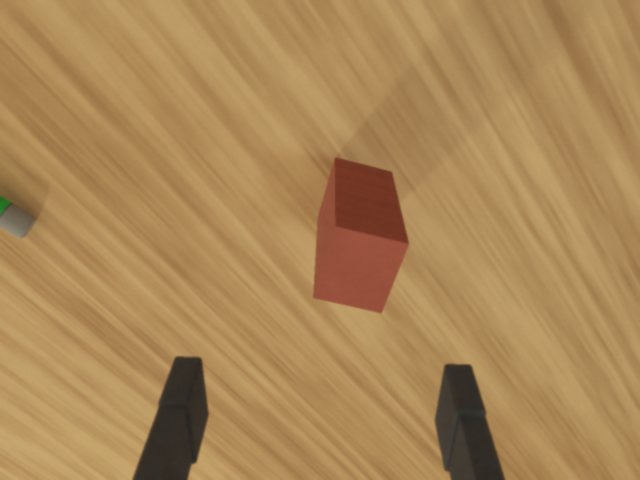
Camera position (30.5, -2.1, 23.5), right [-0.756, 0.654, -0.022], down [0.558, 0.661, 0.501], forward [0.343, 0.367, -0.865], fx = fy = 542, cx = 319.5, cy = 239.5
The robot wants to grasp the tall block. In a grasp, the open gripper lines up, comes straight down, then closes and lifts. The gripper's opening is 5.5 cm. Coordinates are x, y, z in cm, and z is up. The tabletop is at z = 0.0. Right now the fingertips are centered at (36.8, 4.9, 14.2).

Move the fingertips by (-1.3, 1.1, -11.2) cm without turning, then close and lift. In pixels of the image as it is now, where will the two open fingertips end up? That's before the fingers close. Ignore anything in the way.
(301, 189) and (434, 192)

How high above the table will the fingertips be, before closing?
2.9 cm

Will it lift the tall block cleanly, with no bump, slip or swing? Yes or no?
Yes
